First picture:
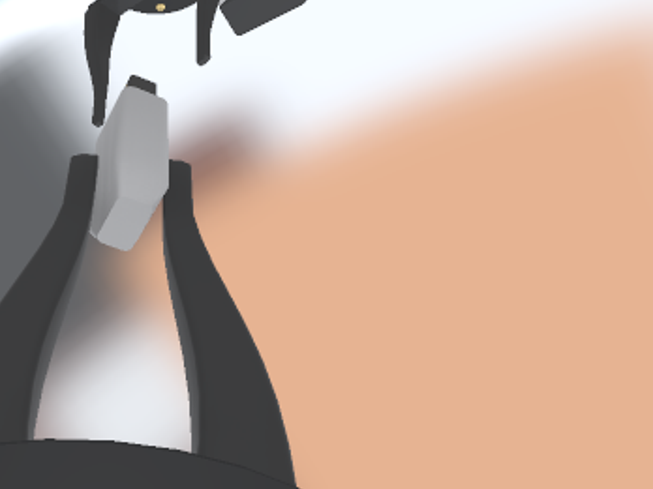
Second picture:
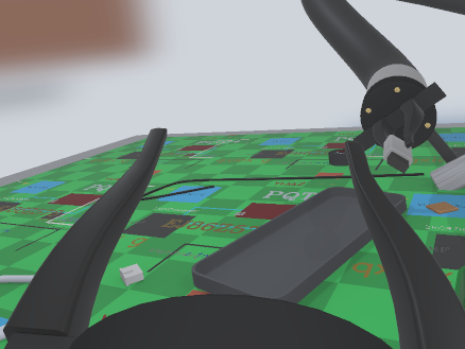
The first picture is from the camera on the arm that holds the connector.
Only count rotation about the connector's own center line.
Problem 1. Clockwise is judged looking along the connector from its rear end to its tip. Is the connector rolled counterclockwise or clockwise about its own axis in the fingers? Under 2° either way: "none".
Clockwise

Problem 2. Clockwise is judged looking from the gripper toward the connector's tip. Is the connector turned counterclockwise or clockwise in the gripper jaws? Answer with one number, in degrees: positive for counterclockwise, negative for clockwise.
-20

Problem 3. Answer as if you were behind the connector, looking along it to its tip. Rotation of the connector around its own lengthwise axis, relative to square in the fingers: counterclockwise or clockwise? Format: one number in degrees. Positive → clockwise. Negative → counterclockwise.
20

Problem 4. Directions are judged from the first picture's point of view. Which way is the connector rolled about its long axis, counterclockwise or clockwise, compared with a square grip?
Clockwise

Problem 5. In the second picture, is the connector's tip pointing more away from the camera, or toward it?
Toward
